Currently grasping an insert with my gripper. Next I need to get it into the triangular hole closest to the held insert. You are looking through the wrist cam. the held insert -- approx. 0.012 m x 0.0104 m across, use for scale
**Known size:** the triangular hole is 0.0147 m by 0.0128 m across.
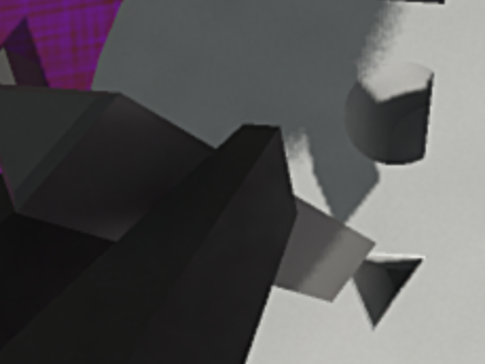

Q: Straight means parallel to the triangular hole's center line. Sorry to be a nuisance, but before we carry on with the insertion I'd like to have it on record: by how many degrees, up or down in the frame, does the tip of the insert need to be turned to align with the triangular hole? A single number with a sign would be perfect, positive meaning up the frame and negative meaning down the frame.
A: +2°

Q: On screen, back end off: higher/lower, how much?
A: Higher, 2°

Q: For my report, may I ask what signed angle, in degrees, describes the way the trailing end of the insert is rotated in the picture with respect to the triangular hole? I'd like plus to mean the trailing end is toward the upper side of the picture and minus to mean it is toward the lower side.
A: +2°

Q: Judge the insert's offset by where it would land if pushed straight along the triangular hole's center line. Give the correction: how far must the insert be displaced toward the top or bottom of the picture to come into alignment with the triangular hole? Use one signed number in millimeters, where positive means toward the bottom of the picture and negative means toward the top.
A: +0.9 mm

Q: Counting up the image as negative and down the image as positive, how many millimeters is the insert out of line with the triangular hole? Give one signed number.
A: -0.9 mm

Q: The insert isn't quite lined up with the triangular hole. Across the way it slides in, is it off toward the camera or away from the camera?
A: away
